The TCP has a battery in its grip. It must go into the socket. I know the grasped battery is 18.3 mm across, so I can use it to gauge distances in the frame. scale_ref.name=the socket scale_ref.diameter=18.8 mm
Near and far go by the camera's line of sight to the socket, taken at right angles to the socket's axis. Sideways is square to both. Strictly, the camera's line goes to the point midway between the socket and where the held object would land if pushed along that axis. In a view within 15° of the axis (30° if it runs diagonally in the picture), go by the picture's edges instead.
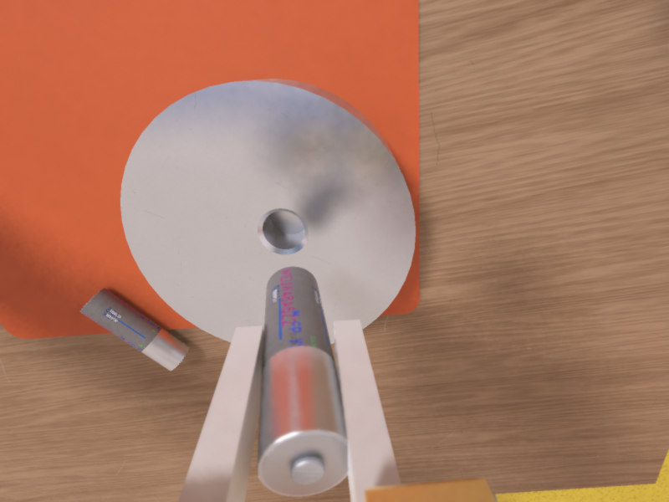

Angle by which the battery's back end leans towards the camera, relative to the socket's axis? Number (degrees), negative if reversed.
7.7
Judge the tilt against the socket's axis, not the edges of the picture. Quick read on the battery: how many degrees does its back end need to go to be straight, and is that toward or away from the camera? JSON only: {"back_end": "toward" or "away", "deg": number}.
{"back_end": "away", "deg": 7.7}
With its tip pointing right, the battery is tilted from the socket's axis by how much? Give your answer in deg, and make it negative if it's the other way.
-9.4
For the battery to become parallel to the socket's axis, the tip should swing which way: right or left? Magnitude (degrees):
9.4° right
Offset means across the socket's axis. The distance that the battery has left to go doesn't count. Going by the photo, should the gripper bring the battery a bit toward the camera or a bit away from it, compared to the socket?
A bit toward the camera, 2.5 mm.
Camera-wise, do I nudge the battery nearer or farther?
nearer
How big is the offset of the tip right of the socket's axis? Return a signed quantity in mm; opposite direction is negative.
10.8
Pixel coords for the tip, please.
(292, 288)
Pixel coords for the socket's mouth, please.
(282, 232)
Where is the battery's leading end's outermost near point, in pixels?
(299, 266)
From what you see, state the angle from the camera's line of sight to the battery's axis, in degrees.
30.3
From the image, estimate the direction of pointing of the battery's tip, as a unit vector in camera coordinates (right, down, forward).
[-0.15, -0.40, 0.90]
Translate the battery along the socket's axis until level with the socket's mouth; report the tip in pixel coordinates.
(304, 245)
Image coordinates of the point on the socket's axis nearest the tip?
(265, 273)
